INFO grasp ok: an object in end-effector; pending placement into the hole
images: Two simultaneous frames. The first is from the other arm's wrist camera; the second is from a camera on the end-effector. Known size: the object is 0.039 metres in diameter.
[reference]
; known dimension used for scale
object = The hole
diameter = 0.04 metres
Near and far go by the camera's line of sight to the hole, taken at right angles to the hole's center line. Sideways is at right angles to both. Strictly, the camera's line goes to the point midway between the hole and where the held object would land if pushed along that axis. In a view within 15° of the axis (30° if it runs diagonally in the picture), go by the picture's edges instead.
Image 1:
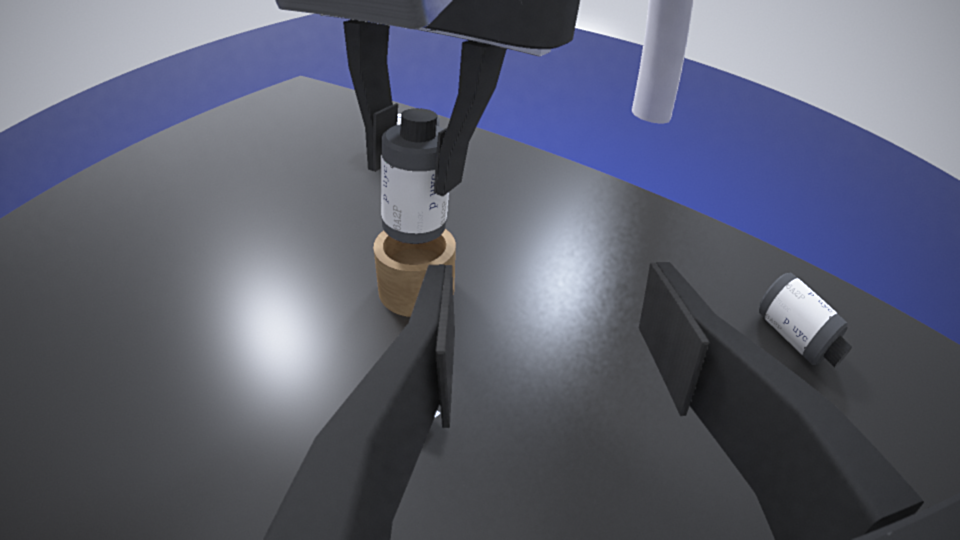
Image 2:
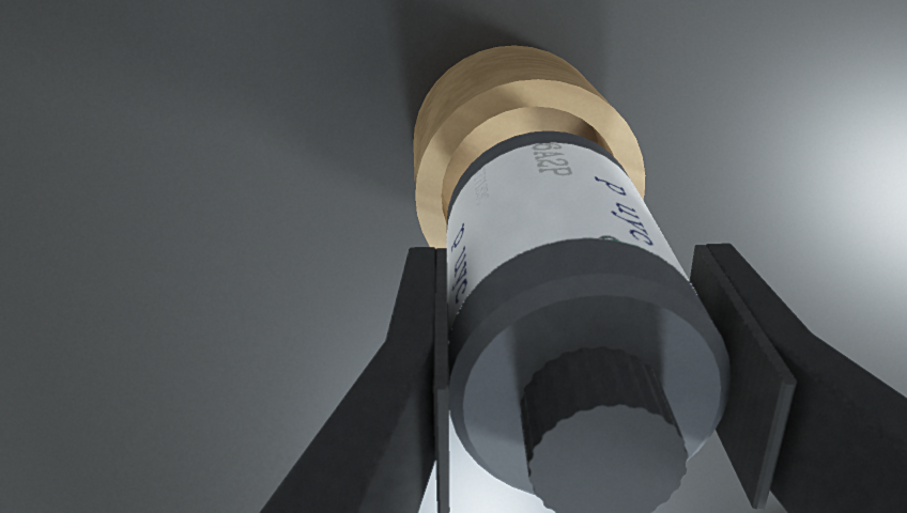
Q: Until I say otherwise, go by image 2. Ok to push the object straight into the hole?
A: No. Swing the object's back end 3° right, pivoting on its leading end. Then guide it straight in.
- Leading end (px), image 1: [413, 226]
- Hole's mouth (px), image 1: [414, 244]
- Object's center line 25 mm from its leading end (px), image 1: [415, 191]
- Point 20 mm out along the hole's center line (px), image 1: [413, 218]
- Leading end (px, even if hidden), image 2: [540, 218]
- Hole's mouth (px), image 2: [530, 194]
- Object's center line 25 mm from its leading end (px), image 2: [556, 277]
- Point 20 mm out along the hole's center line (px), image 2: [545, 230]
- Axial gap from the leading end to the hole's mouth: 13.8 mm
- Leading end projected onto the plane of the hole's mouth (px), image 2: [530, 194]
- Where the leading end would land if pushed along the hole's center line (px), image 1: [414, 244]

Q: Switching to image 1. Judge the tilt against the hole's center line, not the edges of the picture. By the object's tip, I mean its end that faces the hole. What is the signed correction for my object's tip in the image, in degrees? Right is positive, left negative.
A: 3°
